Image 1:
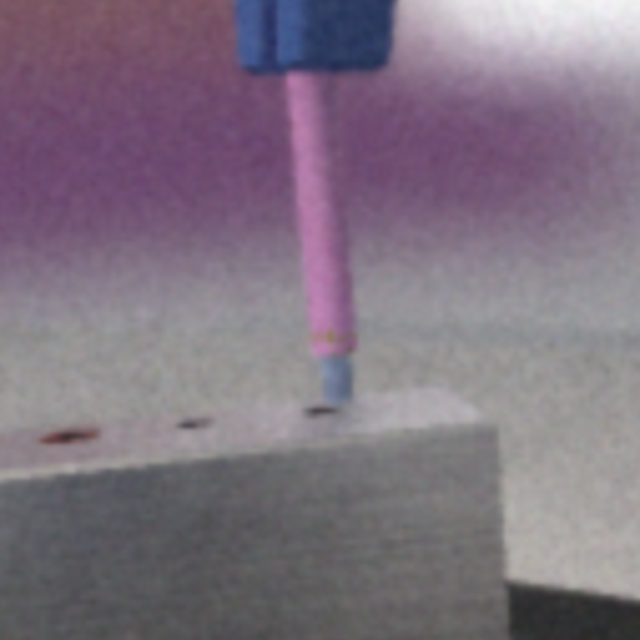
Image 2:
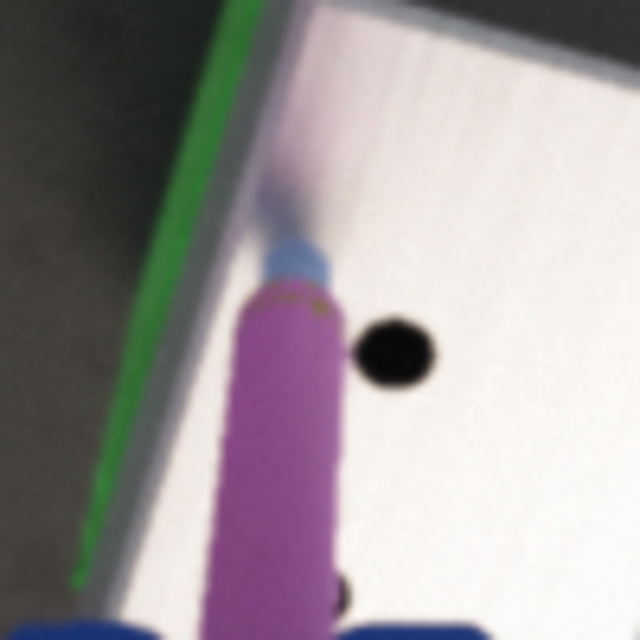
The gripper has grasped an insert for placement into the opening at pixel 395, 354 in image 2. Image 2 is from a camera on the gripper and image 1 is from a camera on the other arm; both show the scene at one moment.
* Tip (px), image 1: (339, 399)
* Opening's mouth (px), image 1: (319, 411)
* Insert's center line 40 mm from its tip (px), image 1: (313, 103)
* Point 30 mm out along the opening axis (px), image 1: (302, 183)
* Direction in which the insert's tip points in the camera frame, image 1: [0.07, 0.95, 0.32]
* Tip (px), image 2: (296, 272)
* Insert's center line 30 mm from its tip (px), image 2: (270, 574)
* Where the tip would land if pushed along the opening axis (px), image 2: (296, 271)
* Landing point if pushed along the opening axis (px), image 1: (339, 400)
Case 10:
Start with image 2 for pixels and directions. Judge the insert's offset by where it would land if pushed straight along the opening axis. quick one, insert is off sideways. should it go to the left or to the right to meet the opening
to the right
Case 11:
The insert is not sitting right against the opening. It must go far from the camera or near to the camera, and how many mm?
Far from the camera, by 5 mm.
